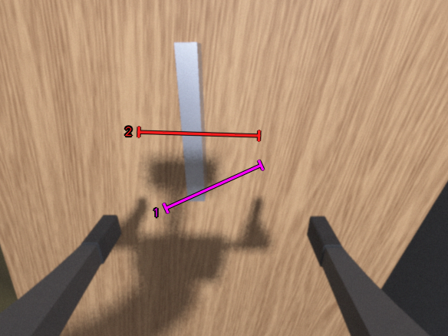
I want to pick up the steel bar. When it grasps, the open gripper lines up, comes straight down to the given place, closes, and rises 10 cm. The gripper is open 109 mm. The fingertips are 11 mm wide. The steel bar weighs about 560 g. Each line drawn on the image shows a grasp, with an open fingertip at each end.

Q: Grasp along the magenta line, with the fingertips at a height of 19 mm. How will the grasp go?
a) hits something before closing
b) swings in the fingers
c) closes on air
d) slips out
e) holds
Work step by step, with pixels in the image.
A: Open fingertips: (165, 208) and (260, 165)
Way in: clear.
The fingers overlap it by 12 mm from their tips.
Width at the pads: 20 mm
Once gripped, the pads press on it about 10° from head-on.
Weight: about 560 g
Center of mass: (194, 127), 66 mm horizontally from the middle of where it's gripped
That's more twist than the pads can resist.
Answer: b
